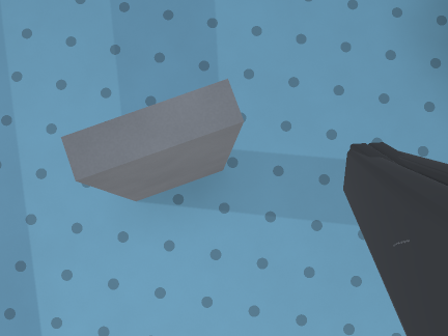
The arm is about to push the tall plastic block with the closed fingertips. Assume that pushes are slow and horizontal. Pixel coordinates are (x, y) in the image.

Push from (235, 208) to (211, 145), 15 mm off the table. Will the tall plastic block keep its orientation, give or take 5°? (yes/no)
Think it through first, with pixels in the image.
In the image, it goes mostly up.
The center of mass is at (167, 159). Projected to the push's height, it's at (173, 171).
The push's line passes right of the center of mass.
Pushing up, right of the center of mass, turns it counterclockwise.
Answer: no
